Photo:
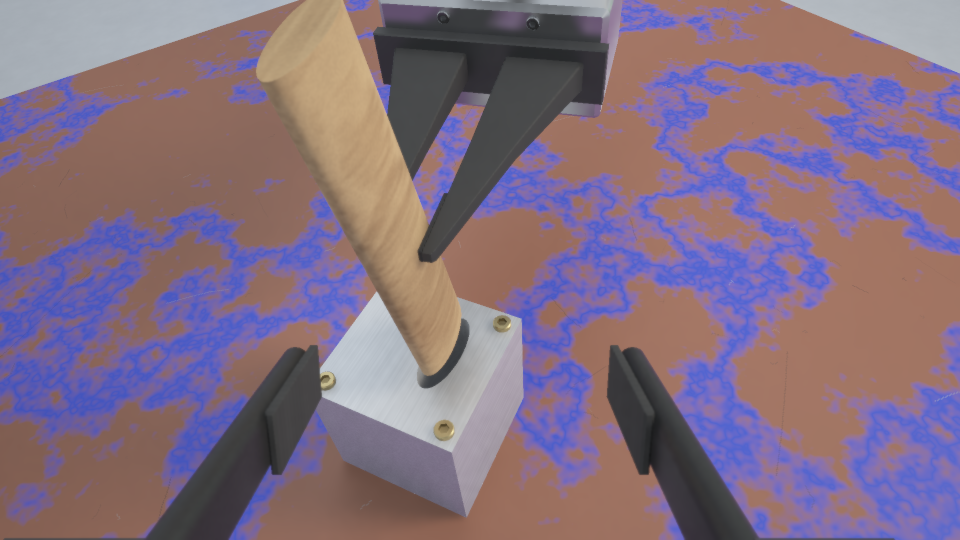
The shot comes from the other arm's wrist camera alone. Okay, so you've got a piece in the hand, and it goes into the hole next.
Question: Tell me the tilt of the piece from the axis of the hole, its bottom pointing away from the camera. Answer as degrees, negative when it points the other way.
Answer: 3
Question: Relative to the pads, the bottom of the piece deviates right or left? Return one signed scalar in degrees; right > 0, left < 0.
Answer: 6
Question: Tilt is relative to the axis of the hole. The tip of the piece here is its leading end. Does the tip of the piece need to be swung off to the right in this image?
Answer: No.
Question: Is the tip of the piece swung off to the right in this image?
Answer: Yes.
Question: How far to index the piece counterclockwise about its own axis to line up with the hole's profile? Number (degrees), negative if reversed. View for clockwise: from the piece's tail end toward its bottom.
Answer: -10
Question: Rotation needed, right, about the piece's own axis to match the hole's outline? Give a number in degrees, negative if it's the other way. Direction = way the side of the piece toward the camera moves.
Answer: -10
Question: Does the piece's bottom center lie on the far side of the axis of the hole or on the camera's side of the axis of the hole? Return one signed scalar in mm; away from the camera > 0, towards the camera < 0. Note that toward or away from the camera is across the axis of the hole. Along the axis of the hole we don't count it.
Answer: -0.1
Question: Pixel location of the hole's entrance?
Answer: (443, 351)
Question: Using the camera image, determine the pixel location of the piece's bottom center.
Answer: (440, 335)
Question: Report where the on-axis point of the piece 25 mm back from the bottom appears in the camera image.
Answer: (422, 295)
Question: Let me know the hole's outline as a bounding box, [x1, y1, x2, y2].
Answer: [416, 318, 469, 388]
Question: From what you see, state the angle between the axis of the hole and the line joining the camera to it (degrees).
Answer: 35
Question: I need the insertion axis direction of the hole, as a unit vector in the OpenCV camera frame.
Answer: [0.06, 0.66, 0.75]
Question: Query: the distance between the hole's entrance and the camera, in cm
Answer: 22.1 cm
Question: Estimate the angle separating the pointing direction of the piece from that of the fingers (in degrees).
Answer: 96
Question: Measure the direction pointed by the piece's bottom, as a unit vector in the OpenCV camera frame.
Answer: [0.18, 0.59, 0.78]
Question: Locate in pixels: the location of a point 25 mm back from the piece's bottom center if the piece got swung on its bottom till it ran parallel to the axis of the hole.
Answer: (431, 289)
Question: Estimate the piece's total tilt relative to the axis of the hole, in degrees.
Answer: 8
